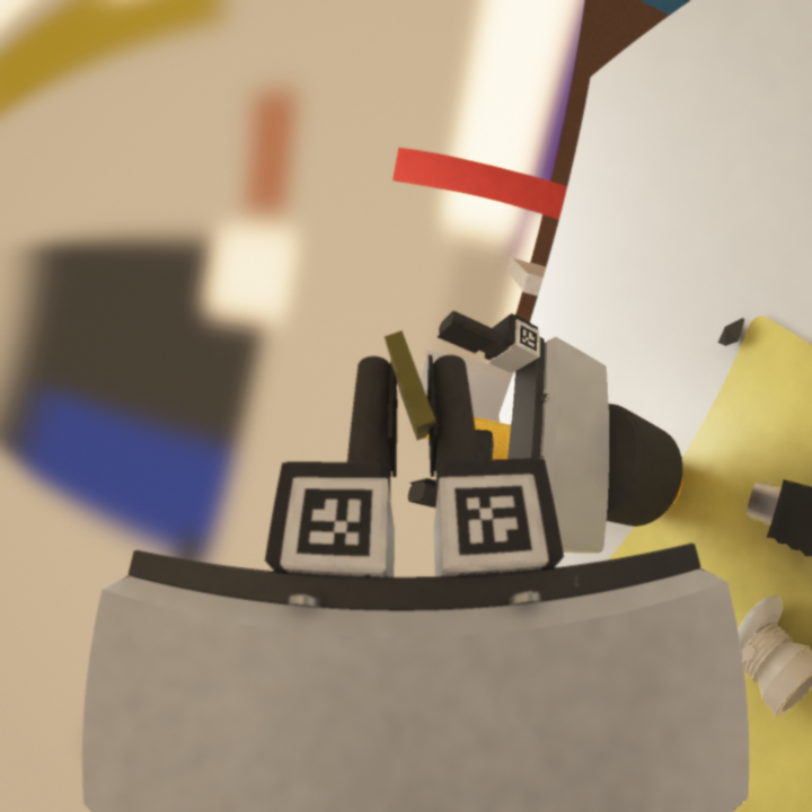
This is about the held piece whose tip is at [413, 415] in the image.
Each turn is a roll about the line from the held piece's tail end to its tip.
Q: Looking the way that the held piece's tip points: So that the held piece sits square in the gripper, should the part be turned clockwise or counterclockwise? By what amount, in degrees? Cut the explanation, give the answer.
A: clockwise, 18.8°
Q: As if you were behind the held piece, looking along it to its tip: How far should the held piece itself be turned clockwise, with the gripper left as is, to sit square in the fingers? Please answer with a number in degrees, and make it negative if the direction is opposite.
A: 18.8
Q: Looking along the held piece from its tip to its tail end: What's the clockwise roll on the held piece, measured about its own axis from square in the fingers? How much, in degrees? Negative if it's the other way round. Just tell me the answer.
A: 18.8
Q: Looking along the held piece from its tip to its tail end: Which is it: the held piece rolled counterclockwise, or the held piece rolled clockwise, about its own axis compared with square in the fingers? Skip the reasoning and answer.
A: clockwise
